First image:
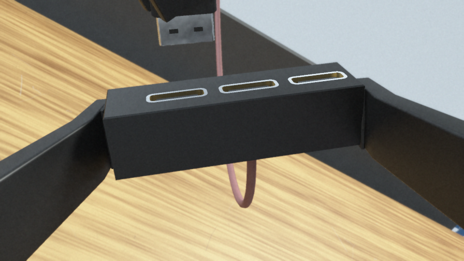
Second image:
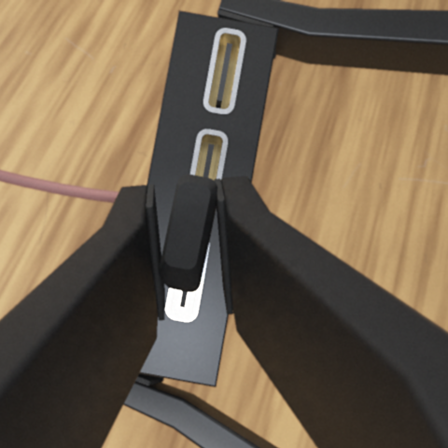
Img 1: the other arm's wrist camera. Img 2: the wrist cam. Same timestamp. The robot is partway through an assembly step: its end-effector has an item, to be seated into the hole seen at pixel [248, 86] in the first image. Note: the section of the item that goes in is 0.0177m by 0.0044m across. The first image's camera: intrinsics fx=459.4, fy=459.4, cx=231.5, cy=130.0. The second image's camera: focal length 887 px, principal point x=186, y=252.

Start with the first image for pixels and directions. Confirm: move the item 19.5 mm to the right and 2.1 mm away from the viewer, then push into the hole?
No. Tilt the item's back end 2° toward the viewer, pivoting on its tip. Then make that move, and push it straight in.
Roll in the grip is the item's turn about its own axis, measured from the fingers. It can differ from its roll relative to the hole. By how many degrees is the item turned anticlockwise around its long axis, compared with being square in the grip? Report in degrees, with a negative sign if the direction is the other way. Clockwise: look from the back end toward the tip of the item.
-17
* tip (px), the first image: x=187, y=42
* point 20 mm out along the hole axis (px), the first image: x=246, y=29
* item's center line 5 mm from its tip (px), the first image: x=185, y=26
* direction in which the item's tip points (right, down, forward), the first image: [0.05, 0.90, 0.44]
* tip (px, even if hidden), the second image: x=191, y=247
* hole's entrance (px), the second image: x=206, y=172
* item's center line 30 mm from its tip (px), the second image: x=188, y=228
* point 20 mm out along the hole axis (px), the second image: x=209, y=156
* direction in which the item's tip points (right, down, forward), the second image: [0.02, 0.10, 0.99]
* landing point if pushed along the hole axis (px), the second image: x=190, y=253
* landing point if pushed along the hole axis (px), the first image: x=192, y=92
